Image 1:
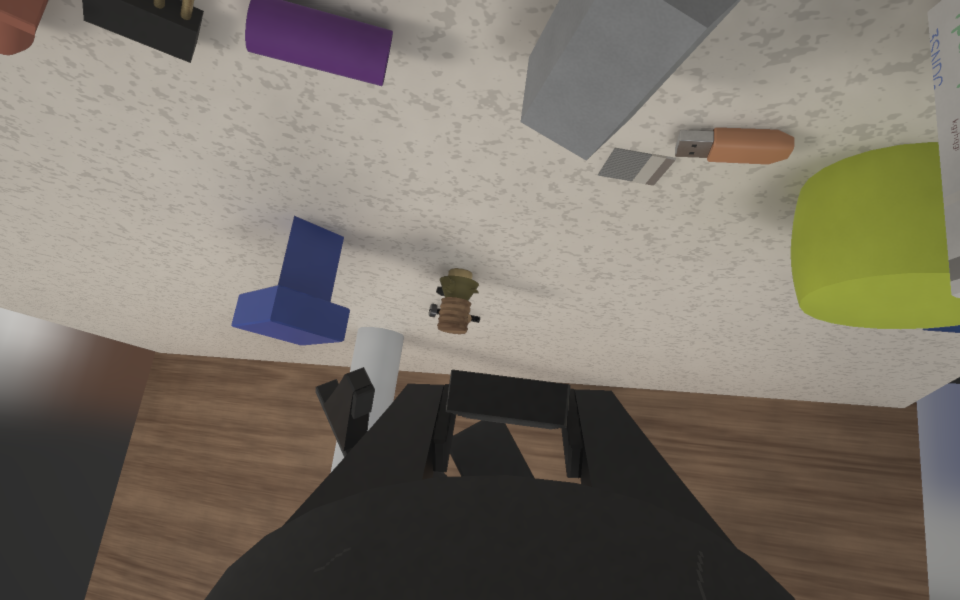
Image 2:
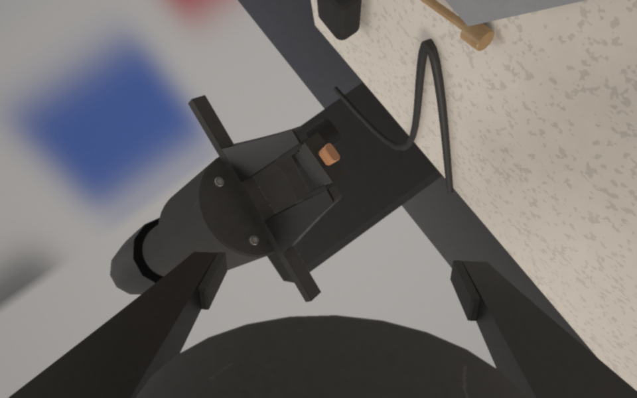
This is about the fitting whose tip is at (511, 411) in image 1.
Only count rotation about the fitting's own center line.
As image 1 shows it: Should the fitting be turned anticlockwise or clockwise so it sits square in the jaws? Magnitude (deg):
anticlockwise, 5°

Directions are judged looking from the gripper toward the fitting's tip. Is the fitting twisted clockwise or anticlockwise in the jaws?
clockwise
